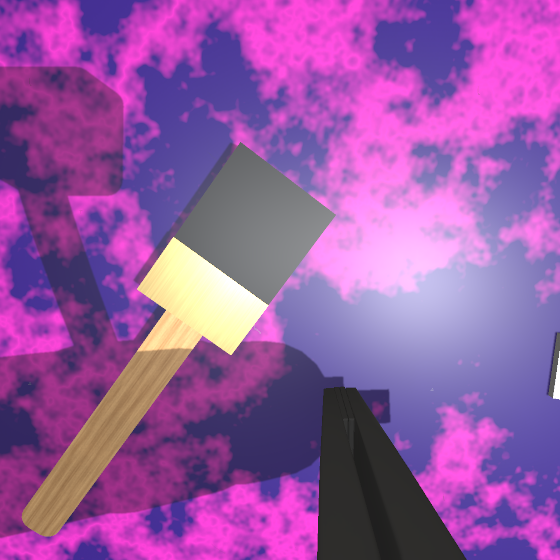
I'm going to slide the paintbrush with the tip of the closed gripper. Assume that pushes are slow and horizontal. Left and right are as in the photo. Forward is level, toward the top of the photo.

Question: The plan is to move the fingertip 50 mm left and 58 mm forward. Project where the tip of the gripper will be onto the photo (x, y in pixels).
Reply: (220, 273)

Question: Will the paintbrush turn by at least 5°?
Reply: Yes

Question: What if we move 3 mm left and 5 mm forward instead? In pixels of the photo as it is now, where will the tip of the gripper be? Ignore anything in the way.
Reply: (332, 394)

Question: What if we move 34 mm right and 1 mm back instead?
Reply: (417, 406)
